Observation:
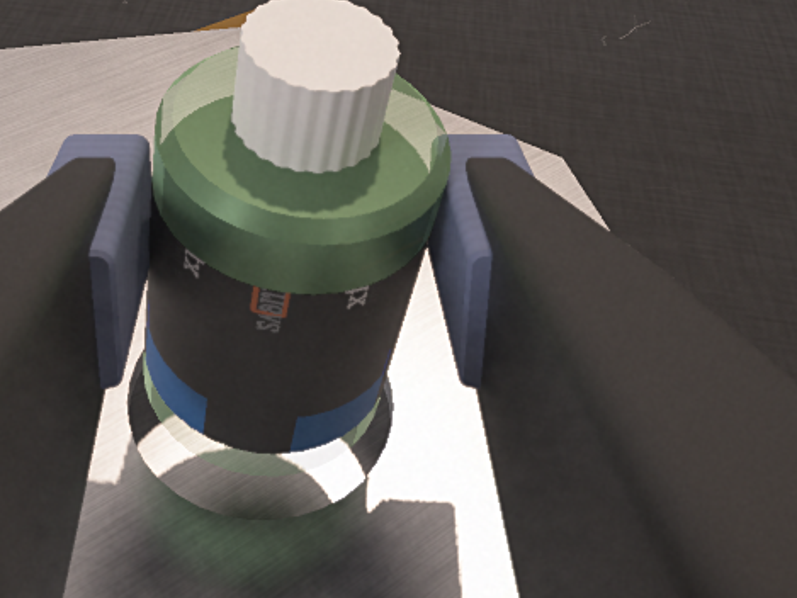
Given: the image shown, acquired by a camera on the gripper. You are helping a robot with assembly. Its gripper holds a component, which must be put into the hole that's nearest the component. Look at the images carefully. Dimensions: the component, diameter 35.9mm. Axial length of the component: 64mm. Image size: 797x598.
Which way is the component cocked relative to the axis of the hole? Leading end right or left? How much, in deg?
4° left
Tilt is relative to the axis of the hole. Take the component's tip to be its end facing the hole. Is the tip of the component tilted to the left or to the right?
The tip is tilted to the left.
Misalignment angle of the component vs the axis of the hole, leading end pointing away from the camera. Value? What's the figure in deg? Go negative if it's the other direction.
1
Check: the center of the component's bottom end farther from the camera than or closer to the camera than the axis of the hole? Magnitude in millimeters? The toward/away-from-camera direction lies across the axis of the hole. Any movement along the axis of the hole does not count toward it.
2 mm closer
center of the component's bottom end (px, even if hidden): (262, 373)
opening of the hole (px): (261, 394)
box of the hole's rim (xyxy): [128, 291, 393, 519]
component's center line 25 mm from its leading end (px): (281, 266)
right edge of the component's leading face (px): (365, 384)
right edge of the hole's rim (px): (393, 402)
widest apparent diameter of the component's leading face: 210 px
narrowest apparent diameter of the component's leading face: 177 px
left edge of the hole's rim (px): (128, 386)
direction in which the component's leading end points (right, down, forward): [-0.12, 0.76, 0.64]
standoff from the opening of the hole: 8 mm
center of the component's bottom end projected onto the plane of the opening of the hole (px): (260, 404)
